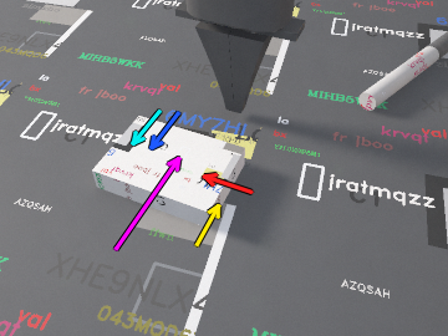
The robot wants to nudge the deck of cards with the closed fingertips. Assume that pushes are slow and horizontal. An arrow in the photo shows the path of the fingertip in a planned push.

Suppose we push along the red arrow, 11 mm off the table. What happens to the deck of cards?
It slides along with almost no turn.
